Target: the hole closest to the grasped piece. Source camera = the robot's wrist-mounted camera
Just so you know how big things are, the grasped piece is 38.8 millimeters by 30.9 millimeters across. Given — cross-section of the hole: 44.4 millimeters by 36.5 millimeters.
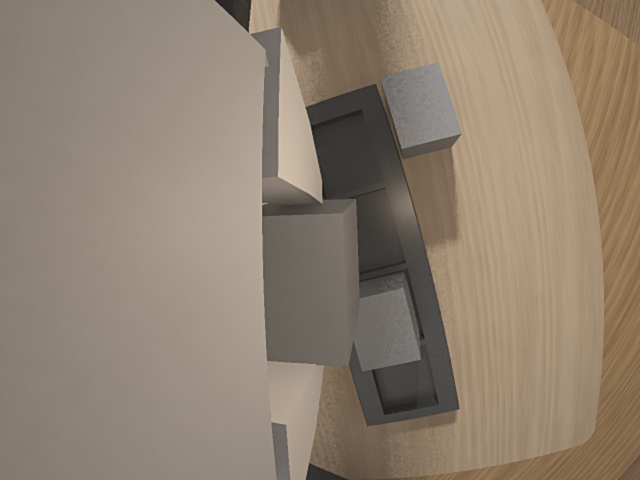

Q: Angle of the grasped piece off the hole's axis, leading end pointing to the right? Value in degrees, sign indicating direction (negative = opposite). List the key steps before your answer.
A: Leading end at (314, 254)
30 mm back along its center line: (295, 279)
If it were straight, that would be at (287, 270)
The difference has a component of 7.4 px to the right
At about 3.42 px/mm, that's 7.4 / 3.42 = 2.2 mm
Its rear end leans asin(2.2 / 30) = 4° that way, so its leading end points to the left
=> -4
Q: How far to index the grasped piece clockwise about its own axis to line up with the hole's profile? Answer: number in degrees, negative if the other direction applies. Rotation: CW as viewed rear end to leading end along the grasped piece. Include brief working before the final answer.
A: Across its leading end, its midline runs from (273, 255) to (358, 254)
Matched to the hole, that would run from (275, 265) to (356, 243)
So it's rolled about 14° clockwise
=> -14
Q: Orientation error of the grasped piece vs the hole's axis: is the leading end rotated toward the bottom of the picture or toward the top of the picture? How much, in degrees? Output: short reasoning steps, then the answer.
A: Leading end at (314, 254)
30 mm back along its center line: (295, 279)
If it were straight, that would be at (287, 270)
The difference has a component of 9.3 px toward the bottom of the picture
At about 3.53 px/mm, that's 9.3 / 3.53 = 2.6 mm
Its rear end leans asin(2.6 / 30) = 5° that way, so its leading end points toward the top of the picture
=> Up, 5°
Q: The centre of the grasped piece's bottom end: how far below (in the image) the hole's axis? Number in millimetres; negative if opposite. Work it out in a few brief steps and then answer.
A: Leading end at (314, 254), hole at (365, 233)
Gap along the axis ≈ 79.6 mm
Pushed straight in, it lands at (350, 235)
Its miss has a component of 1.8 px toward the bottom of the picture
Scale that way ≈ 1.74 px/mm
Offset = 1.8 / 1.74 = 1.0 mm
=> 1.0
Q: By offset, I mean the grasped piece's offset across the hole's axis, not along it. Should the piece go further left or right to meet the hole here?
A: right
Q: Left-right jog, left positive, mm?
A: -8.7 mm
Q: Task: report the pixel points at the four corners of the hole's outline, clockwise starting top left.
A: (324, 205), (385, 187), (406, 262), (345, 278)
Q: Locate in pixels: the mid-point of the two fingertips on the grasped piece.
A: (306, 272)
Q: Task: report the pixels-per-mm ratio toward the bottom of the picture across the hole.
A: 1.7
